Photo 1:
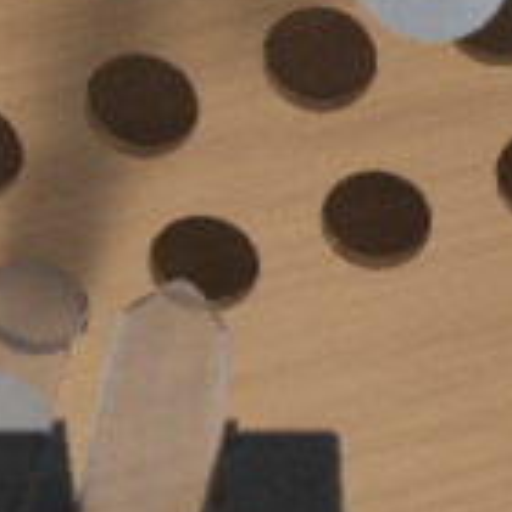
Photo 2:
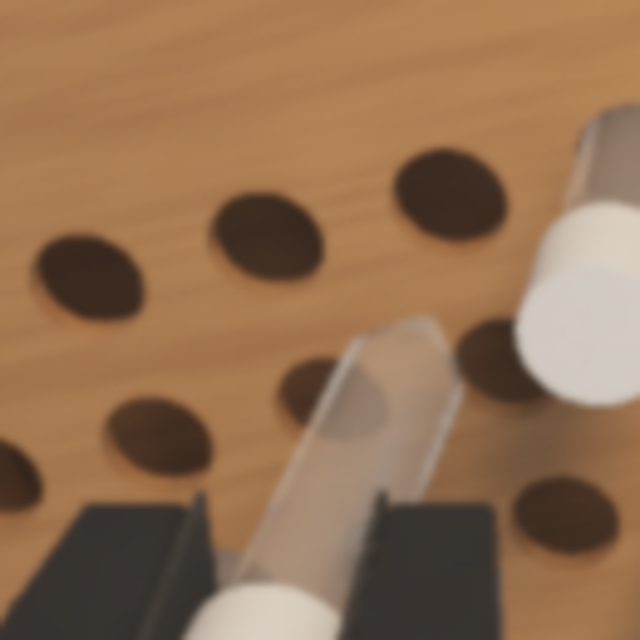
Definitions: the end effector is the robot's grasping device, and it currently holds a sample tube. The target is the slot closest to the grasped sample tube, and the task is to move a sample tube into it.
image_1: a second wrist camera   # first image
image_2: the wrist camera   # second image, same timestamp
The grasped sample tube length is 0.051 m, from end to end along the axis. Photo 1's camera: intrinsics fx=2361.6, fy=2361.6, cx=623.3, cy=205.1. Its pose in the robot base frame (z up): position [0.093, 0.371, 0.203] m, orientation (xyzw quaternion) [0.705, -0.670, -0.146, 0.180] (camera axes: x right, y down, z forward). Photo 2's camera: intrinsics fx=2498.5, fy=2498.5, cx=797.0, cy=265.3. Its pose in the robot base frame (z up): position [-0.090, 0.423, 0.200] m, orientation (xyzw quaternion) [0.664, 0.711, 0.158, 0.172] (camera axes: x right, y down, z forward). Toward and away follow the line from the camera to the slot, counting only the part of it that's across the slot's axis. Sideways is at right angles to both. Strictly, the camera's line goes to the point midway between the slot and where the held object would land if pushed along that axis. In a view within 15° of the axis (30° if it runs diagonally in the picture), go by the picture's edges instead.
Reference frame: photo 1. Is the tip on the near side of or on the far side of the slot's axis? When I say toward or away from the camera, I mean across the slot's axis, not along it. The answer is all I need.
near side
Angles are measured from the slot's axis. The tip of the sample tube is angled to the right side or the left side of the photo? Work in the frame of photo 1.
It is angled to the left side.
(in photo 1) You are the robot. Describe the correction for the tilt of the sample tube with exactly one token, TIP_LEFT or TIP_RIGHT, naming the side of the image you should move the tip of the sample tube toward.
TIP_RIGHT
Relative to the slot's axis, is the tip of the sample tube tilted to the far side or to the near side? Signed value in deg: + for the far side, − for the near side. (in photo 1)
1
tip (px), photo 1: x=180, y=291
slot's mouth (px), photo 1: x=203, y=264
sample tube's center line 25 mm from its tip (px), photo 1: x=150, y=463
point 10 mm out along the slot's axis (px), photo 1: x=188, y=322
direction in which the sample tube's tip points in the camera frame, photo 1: [-0.08, -0.45, 0.89]
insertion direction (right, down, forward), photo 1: [-0.04, -0.45, 0.89]
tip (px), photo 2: x=424, y=328
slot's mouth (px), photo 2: x=448, y=202
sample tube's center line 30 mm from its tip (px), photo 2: x=323, y=552
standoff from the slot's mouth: 12.7 mm
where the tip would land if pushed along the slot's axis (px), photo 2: x=451, y=252
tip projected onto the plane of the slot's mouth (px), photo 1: x=200, y=218
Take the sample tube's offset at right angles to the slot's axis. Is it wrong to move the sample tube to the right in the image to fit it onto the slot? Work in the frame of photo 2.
Yes
